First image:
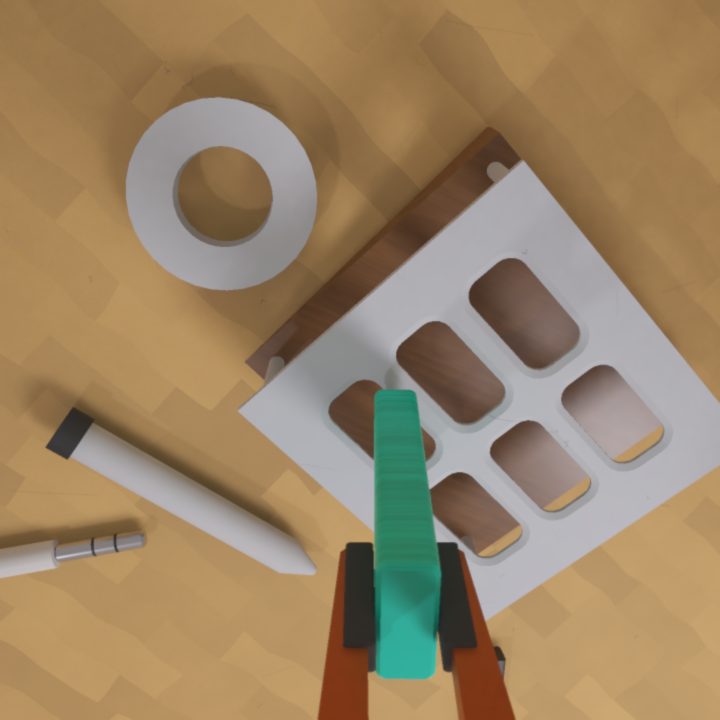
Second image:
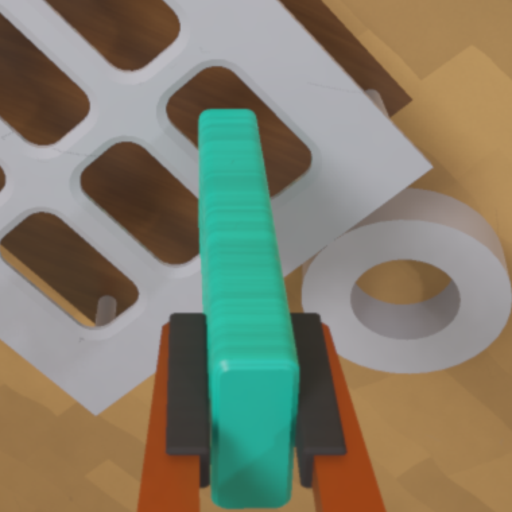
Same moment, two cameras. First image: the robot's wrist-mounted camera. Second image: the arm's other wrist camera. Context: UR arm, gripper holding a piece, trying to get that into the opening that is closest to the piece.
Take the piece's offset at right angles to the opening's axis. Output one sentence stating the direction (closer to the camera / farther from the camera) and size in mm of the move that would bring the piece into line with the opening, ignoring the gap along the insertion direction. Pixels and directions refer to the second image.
Move it 3 mm closer to the camera.
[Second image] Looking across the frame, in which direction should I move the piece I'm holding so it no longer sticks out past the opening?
To the right.
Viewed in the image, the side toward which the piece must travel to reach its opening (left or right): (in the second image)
Right
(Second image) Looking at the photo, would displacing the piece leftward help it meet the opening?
No
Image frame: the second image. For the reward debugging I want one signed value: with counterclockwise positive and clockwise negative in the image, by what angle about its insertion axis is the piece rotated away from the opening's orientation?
-43°
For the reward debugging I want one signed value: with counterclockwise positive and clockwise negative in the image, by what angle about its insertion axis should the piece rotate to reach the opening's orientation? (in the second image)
43°
